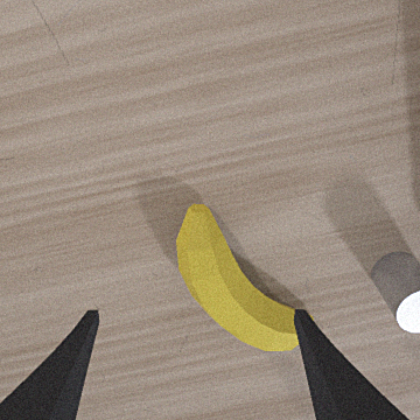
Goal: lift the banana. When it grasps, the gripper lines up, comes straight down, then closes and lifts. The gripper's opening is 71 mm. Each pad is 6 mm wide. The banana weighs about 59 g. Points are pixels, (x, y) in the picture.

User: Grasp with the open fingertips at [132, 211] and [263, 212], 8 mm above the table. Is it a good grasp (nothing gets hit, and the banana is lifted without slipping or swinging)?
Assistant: No.
